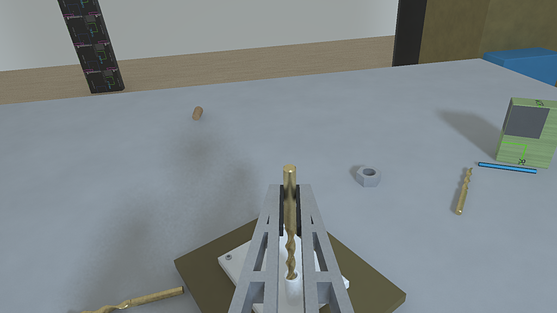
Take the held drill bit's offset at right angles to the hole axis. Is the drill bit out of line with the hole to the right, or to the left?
left
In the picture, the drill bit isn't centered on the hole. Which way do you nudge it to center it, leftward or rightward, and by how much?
Rightward, 0.9 mm
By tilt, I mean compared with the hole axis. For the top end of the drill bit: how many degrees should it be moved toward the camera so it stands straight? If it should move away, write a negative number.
-6°
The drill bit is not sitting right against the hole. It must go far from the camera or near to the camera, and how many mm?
Far from the camera, by 8.2 mm.
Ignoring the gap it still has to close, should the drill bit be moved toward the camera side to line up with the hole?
No
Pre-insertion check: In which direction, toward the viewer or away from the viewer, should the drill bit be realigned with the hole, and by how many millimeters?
Away from the viewer, 8.2 mm
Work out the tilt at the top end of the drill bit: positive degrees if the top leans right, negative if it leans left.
+2°
